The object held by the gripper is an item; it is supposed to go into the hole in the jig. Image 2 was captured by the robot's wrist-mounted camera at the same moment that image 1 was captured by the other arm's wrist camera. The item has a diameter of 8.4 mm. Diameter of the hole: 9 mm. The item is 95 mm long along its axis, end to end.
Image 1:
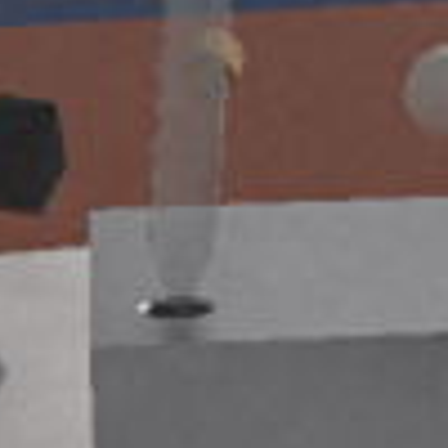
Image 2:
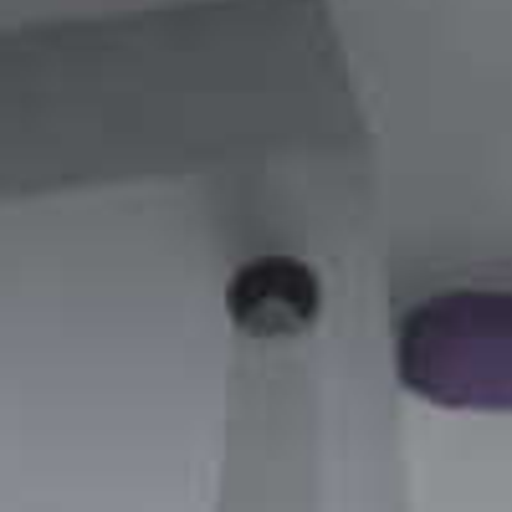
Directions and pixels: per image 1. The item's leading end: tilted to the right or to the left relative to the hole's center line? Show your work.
Leading end at (178, 303)
30 mm back along its center line: (193, 75)
If it were straight, that would be at (171, 74)
The difference has a component of 21.2 px to the right
At about 7.97 px/mm, that's 21.2 / 7.97 = 2.7 mm
Its back end leans asin(2.7 / 30) = 5° that way, so its leading end points to the left
So: left
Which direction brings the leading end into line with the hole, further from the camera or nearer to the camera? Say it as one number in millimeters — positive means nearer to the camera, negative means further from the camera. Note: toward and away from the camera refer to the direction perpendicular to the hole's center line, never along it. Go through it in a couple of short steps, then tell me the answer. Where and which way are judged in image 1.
Image 1: leading end at (178, 303), hole at (178, 307)
Image 2: leading end at (274, 306), hole at (274, 298)
Let g be the gap along the axis, d the offset away from image 1's camera, and s the offset to the right in image 1
s ≈ 0.0 mm
In image 1 it looks 0.4 mm out along the axis: 0.96 g + 0.28 d = 0.4
In image 2 it looks 0.8 mm out along the axis: 0.5 g + 0.86 d - 0.02 s = 0.8
Solving: g = 0.2 mm, d = 0.8 mm
So: 0.8
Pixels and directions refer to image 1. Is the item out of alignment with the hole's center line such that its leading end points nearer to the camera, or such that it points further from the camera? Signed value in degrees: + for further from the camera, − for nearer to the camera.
1
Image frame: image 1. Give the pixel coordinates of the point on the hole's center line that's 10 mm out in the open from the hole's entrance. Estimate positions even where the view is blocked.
(176, 231)
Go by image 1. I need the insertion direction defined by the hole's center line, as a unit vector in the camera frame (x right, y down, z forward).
[0.02, 0.97, 0.22]
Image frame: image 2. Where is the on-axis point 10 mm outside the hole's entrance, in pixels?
(282, 350)
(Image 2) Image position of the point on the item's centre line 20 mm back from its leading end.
(271, 417)
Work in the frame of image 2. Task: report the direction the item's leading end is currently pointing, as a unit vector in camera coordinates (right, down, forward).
[0.00, -0.59, 0.81]
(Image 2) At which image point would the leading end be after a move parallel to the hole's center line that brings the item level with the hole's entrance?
(274, 305)
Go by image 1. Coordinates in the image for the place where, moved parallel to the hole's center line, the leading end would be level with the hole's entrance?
(178, 305)
